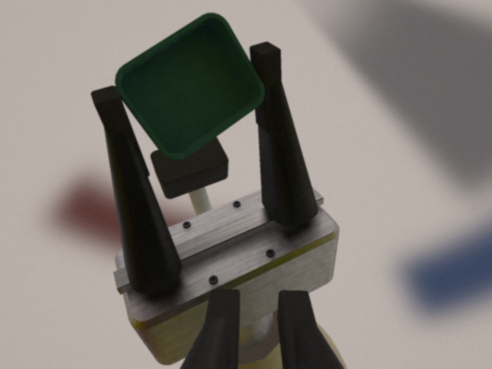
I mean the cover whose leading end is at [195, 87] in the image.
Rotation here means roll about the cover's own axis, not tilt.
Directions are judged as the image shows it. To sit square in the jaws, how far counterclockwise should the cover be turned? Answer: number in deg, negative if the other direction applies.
-16
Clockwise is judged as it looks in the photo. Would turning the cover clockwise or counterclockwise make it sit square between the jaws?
clockwise
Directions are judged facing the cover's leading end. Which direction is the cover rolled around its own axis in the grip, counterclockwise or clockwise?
counterclockwise
